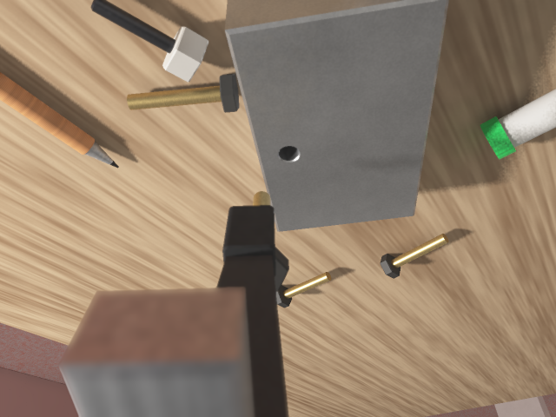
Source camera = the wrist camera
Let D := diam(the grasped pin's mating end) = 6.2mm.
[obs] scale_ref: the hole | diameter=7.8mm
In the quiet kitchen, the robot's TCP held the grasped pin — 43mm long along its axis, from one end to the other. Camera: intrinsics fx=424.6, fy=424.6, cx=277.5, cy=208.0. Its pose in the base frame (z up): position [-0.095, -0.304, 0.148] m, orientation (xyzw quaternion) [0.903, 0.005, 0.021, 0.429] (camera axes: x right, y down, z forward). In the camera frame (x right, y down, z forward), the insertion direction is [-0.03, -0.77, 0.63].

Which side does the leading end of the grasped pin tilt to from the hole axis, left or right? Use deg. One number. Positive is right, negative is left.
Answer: 0
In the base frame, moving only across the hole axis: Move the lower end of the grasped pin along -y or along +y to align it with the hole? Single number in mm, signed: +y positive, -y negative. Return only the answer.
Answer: 1.6
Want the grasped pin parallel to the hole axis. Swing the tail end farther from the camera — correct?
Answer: Yes
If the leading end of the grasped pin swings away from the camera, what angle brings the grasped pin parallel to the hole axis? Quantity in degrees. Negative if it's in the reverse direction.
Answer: -21
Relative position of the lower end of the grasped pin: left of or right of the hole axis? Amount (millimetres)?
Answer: Left, 10.7 mm
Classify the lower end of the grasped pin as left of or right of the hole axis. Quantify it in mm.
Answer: Left, 10.7 mm
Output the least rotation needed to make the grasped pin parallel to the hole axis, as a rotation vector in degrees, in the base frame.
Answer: [21, 1, 0]
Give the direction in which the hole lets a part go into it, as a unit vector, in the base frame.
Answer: [0.00, 0.00, -1.00]
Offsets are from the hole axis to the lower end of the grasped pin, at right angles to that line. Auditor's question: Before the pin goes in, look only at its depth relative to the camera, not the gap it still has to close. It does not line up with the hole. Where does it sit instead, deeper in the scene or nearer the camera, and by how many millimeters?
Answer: Deeper in the scene, 1.0 mm
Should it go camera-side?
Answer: Yes.
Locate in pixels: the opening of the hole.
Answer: [288, 154]
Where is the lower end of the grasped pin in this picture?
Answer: [261, 198]
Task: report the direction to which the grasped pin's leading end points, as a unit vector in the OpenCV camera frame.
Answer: [-0.02, -0.50, 0.86]
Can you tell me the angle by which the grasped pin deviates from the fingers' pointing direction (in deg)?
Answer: 0°
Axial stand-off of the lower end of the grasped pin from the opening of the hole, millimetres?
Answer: 21.1 mm
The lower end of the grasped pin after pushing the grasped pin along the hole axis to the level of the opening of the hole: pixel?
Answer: [261, 157]
